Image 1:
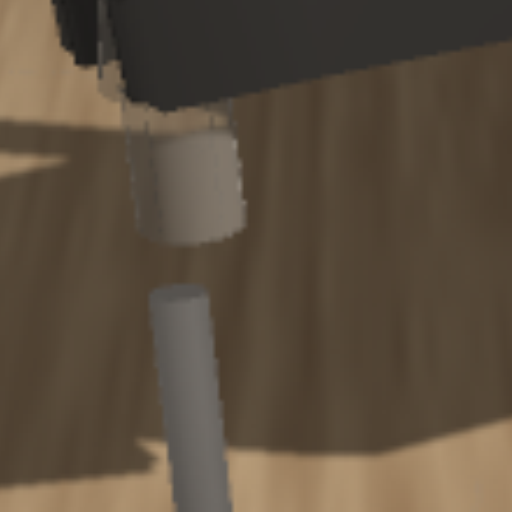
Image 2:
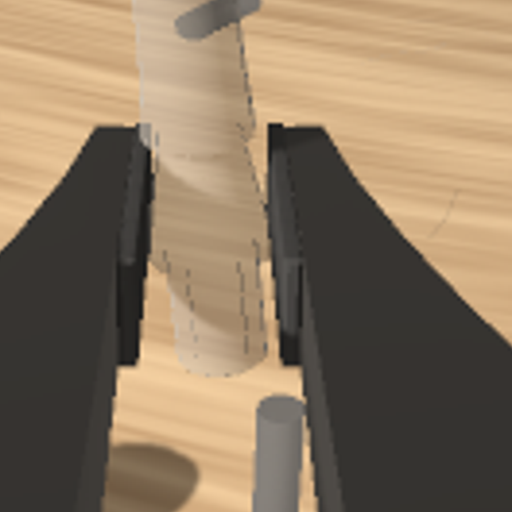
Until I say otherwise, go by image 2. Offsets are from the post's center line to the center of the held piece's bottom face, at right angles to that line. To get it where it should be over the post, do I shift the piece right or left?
right
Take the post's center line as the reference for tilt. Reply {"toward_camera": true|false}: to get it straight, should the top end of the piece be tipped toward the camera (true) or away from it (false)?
{"toward_camera": true}
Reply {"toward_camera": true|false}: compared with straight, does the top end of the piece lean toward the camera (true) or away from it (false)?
{"toward_camera": false}
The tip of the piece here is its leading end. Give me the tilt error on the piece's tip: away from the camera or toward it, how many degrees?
Toward the camera, 2°
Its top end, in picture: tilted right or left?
left
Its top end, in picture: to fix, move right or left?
right
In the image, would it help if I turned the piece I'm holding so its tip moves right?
No
